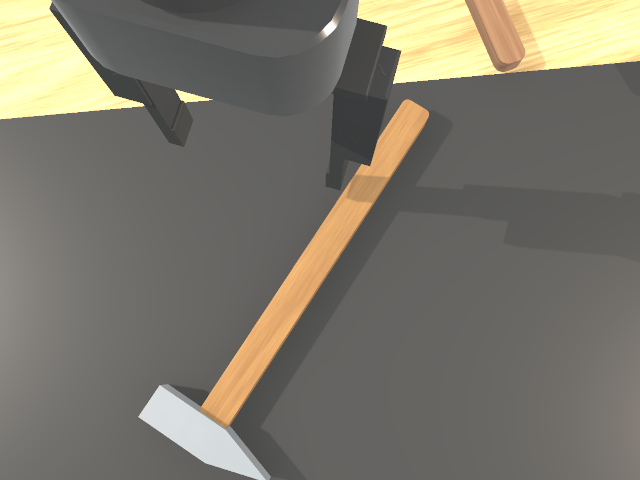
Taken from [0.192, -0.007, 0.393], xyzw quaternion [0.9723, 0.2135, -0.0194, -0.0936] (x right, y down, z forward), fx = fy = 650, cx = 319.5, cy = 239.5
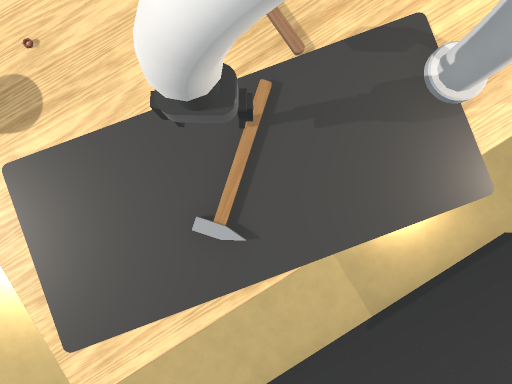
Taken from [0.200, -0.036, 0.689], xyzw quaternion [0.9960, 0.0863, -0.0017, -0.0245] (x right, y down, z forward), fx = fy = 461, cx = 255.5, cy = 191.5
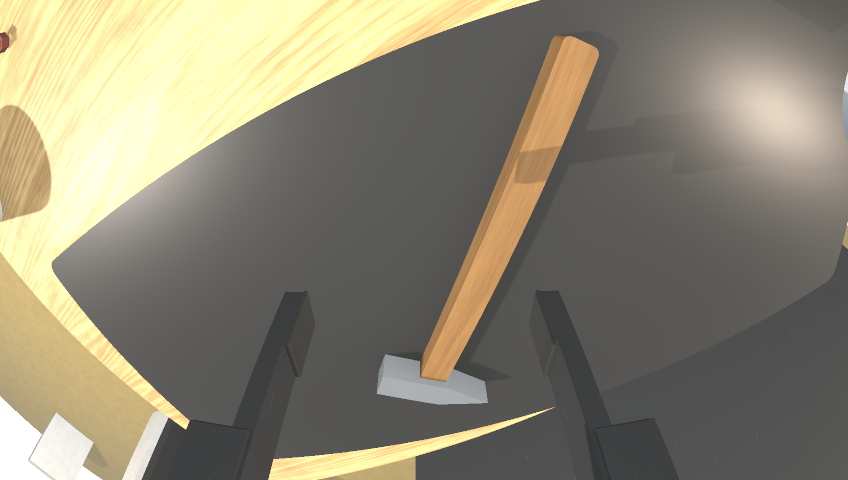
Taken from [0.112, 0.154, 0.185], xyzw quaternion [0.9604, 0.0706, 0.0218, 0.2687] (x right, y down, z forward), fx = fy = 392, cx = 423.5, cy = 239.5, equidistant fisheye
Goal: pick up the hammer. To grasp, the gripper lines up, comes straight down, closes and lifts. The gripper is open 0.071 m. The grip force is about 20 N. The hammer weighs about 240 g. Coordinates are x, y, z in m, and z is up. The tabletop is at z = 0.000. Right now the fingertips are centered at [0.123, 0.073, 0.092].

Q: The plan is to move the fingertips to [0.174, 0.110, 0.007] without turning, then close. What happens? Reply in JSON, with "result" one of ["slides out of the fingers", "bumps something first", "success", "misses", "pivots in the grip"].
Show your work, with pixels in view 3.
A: Open fingertips: [465, 139] and [603, 145]
Their height above the table: 0.007 m
Way in: clear.
The fingers overlap it by 0.008 m from their tips.
Width at the pads: 0.023 m
Once gripped, the pads press on it about 15° from head-on.
Weight: about 240 g
Center of mass: [433, 365], 0.162 m horizontally from the middle of where it's gripped
That's more twist than the pads can resist.
Answer: {"result": "pivots in the grip"}
